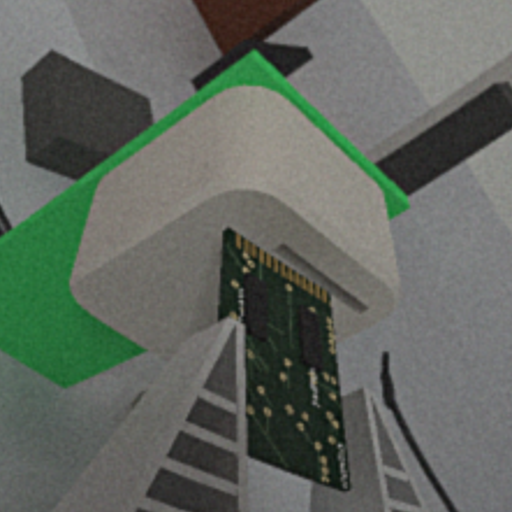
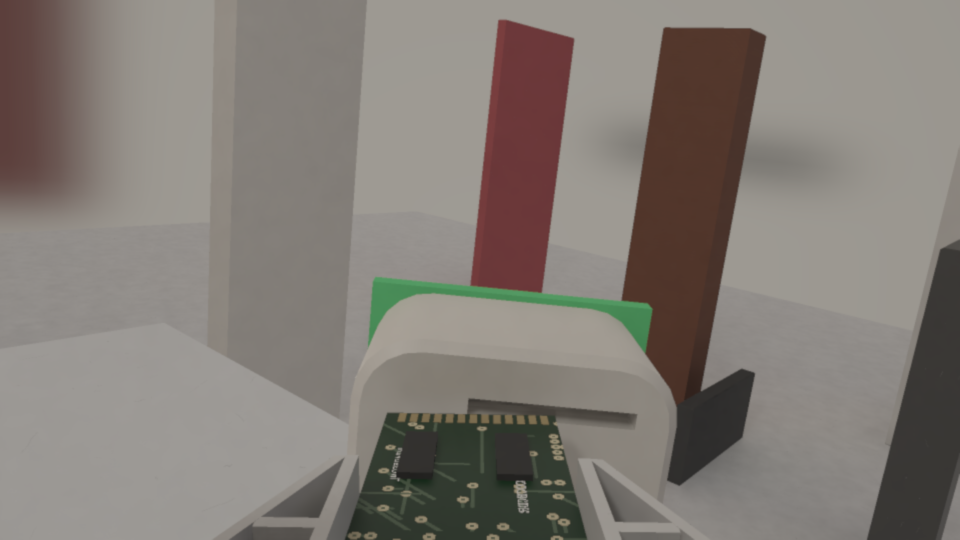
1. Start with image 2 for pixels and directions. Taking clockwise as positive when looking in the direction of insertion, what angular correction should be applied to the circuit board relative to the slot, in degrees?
5°
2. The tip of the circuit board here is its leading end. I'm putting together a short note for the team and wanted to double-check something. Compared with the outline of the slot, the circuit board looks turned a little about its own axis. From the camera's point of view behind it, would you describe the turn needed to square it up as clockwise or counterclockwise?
Clockwise
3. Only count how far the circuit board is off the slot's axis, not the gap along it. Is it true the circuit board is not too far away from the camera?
Yes
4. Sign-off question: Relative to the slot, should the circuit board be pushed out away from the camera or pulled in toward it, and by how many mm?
Out away from the camera, 3 mm
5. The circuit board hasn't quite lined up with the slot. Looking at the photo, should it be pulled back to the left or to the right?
It should be pulled back to the right.
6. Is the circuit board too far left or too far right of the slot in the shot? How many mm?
Left, 14 mm
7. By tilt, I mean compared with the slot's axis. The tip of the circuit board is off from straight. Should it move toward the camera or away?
toward
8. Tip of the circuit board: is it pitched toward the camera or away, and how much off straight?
Away, 2°
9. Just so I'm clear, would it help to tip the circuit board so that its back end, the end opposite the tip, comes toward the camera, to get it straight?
No
